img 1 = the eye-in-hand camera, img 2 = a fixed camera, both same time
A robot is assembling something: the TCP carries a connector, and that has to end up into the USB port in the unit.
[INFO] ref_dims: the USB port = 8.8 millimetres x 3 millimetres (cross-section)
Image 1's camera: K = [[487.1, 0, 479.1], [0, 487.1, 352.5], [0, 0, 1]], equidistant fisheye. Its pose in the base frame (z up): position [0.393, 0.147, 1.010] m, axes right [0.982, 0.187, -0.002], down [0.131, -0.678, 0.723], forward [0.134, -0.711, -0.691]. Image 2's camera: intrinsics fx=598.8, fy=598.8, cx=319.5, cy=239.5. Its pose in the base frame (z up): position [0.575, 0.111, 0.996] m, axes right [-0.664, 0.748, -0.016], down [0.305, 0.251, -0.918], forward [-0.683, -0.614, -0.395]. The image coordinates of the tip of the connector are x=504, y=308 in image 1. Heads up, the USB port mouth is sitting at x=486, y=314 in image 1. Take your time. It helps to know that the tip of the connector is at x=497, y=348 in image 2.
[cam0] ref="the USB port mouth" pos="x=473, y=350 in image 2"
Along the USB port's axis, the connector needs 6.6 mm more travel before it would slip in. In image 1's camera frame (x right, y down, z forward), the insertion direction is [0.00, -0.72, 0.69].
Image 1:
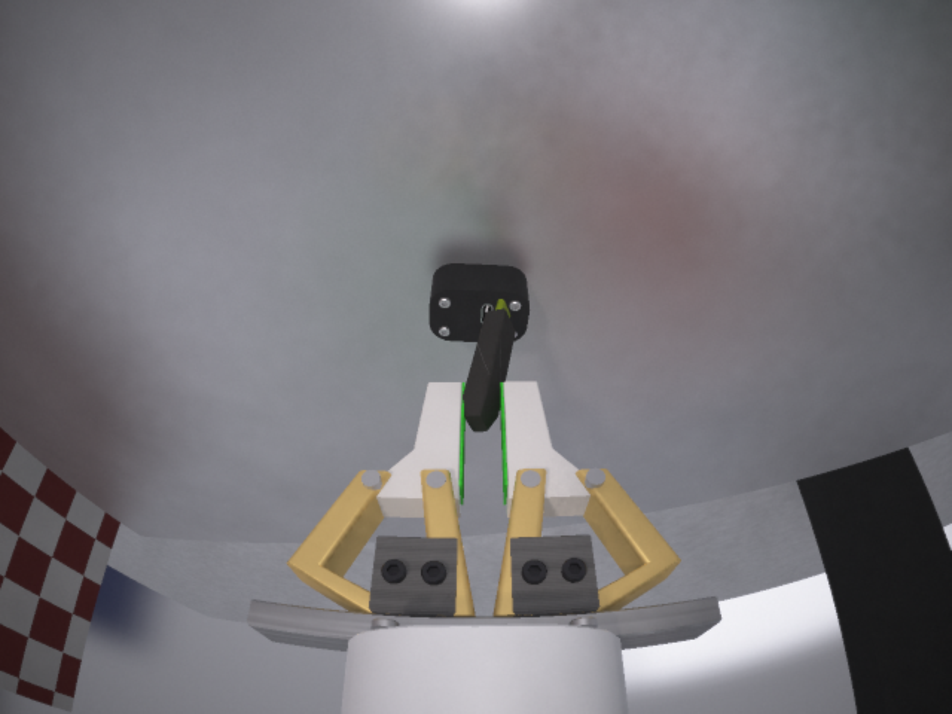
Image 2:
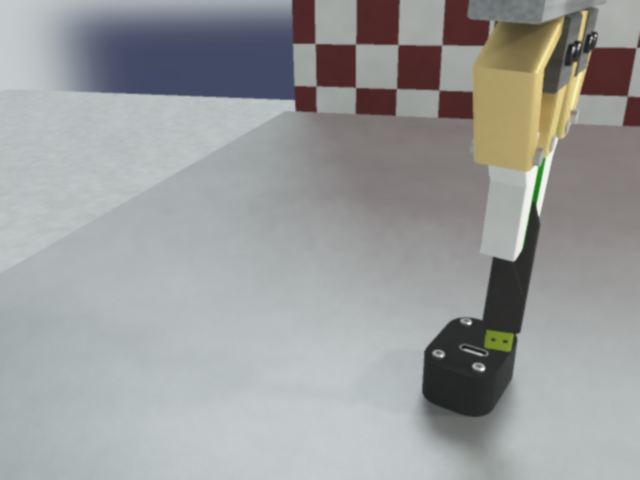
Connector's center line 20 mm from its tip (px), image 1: x=494, y=350
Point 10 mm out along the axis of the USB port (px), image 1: x=487, y=334
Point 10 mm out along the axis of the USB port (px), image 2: x=476, y=324
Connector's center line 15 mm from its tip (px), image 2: x=504, y=304
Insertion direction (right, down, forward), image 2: [0.02, 0.92, 0.40]
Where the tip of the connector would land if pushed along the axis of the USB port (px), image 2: x=495, y=366
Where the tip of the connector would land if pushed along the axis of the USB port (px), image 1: x=503, y=295
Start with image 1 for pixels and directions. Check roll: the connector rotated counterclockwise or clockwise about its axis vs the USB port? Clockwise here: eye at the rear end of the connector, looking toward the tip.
Counterclockwise
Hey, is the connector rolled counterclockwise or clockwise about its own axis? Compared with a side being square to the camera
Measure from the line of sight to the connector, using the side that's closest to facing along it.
Counterclockwise
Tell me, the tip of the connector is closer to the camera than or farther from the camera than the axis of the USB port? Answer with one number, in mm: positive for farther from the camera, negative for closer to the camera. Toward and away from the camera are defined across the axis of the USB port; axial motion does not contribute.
-8
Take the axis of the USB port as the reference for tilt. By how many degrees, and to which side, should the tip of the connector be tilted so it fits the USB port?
11° to the left
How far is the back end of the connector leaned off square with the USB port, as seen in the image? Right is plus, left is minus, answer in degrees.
-11°
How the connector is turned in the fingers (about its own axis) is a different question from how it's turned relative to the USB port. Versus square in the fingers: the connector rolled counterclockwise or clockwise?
Counterclockwise
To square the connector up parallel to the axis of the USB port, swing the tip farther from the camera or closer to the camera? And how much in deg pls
1° closer
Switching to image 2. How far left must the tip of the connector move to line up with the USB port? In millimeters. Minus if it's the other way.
7
